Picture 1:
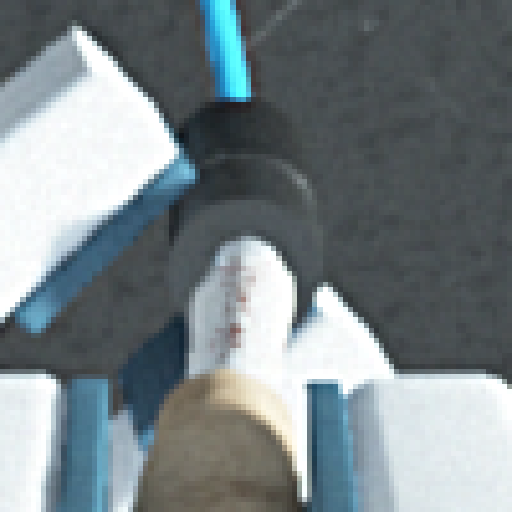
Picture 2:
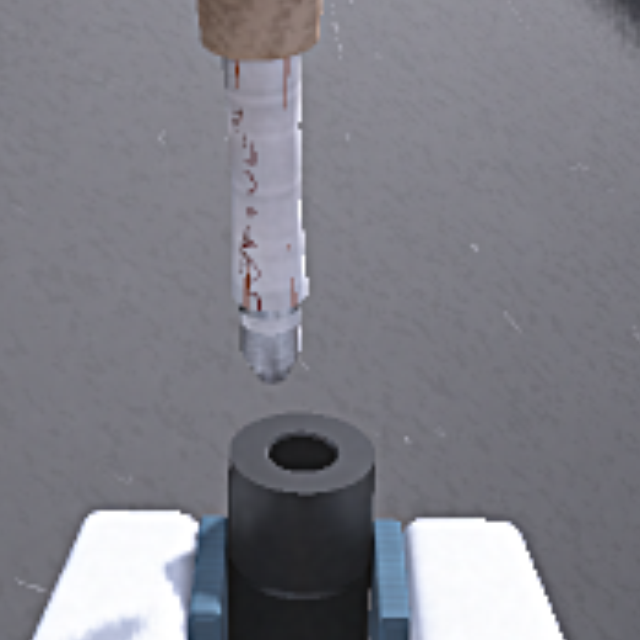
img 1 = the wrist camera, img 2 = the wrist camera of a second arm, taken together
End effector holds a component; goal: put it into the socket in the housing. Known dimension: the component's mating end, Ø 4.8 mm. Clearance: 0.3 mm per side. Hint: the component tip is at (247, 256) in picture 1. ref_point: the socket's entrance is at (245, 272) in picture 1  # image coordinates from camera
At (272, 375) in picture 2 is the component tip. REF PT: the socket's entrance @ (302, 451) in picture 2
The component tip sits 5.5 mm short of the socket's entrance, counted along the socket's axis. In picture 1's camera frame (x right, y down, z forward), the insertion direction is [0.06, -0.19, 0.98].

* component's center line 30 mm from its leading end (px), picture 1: (227, 436)
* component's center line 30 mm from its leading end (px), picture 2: (260, 33)
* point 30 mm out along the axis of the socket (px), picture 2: (310, 107)
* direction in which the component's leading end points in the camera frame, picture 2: [0.05, 0.91, 0.41]
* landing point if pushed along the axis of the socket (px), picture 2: (271, 434)
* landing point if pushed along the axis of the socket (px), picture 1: (246, 228)
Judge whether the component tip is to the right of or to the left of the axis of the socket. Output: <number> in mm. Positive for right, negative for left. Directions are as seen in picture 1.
0.2
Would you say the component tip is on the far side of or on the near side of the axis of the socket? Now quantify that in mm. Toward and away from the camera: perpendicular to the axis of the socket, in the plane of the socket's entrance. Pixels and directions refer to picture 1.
near side, 3.5 mm
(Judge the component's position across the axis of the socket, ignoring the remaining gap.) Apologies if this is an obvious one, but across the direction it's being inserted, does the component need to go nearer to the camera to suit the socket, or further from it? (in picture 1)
further
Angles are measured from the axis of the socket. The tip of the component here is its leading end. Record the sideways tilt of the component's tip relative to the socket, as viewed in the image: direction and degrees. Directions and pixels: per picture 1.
Right, 4°
